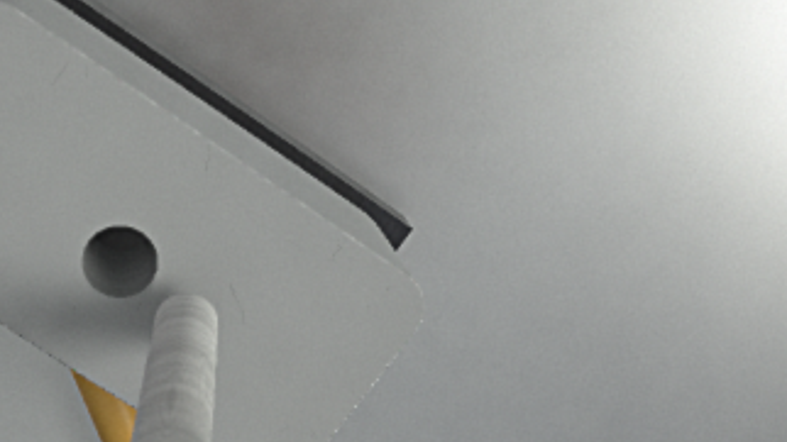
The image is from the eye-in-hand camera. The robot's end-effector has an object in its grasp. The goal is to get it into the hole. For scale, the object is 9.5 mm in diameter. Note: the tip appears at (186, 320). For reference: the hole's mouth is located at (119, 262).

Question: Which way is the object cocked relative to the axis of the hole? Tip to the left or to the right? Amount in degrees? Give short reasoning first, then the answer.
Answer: Tip at (186, 320)
30 mm back along its center line: (176, 402)
If it were straight, that would be at (196, 402)
The difference has a component of 20.4 px to the left
At about 7.84 px/mm, that's 20.4 / 7.84 = 2.6 mm
Its back end leans asin(2.6 / 30) = 5° that way, so its tip points to the right
=> 5° right
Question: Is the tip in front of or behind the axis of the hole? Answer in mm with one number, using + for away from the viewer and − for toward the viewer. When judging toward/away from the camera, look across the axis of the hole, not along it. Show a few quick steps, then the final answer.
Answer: Tip at (186, 320), hole at (119, 262)
Gap along the axis ≈ 3.4 mm
Pushed straight in, it lands at (185, 312)
Its miss has a component of 54.0 px away from the viewer
Scale that way ≈ 6.19 px/mm
Offset = 54.0 / 6.19 = 8.7 mm
=> 8.7
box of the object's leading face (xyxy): [160, 295, 213, 344]
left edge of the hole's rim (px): (81, 263)
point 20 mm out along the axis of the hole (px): (118, 306)
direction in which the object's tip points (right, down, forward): [0.09, -0.21, 0.97]
